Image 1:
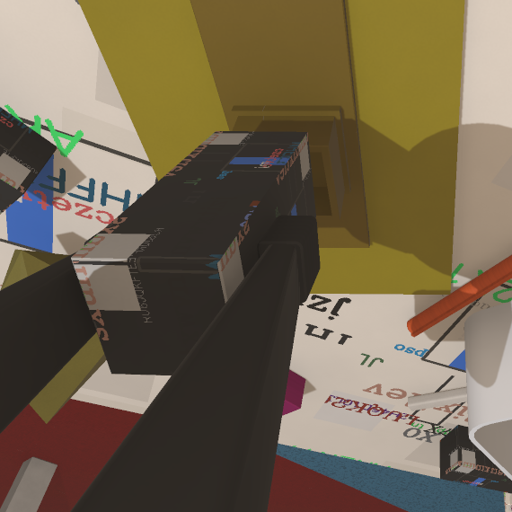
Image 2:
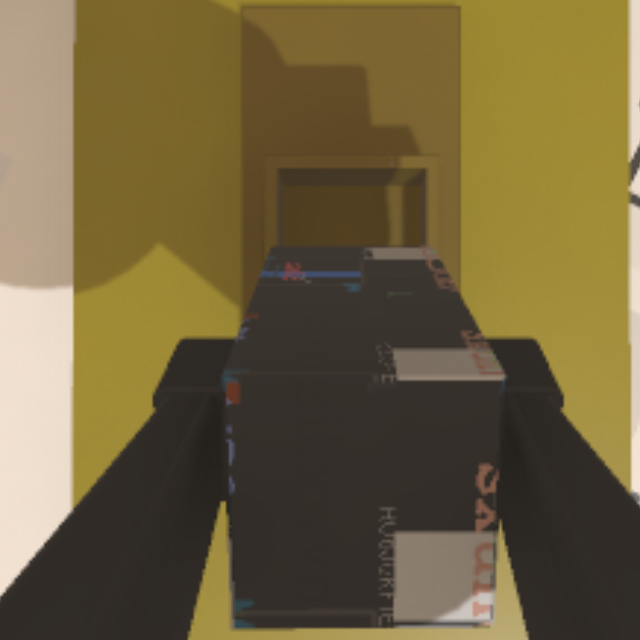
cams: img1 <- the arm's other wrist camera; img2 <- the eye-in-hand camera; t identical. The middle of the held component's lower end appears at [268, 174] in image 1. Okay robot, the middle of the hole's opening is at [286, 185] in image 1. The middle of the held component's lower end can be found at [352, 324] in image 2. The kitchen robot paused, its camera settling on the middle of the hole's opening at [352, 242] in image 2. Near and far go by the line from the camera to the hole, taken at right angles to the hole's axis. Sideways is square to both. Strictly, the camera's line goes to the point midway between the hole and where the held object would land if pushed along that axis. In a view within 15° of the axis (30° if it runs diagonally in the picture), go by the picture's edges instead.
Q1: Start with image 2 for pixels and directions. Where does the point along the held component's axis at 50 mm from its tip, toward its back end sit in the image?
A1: [357, 415]

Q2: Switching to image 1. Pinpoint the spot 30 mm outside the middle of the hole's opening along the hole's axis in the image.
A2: [270, 246]

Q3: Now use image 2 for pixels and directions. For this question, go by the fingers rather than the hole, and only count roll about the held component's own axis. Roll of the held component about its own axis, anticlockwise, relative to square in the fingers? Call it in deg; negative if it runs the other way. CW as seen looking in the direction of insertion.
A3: 0

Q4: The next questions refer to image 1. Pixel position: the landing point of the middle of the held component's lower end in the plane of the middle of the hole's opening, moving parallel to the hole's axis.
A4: [276, 146]

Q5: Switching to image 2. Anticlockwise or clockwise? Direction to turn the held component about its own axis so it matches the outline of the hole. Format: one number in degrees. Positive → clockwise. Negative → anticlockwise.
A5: 0

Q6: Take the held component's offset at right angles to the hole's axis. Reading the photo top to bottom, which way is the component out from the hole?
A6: Toward the bottom

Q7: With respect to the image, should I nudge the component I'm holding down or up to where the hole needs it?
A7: up

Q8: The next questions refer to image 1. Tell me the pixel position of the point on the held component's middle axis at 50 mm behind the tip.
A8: [213, 250]

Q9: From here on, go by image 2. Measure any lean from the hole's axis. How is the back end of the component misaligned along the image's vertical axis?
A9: Tilted down

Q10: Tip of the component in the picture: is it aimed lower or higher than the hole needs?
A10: higher

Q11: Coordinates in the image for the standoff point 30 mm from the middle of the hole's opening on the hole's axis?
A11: [350, 215]

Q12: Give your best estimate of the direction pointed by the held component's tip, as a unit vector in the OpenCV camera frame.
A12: [-0.02, -0.29, 0.96]

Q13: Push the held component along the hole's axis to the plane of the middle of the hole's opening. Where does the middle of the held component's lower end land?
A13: [352, 329]
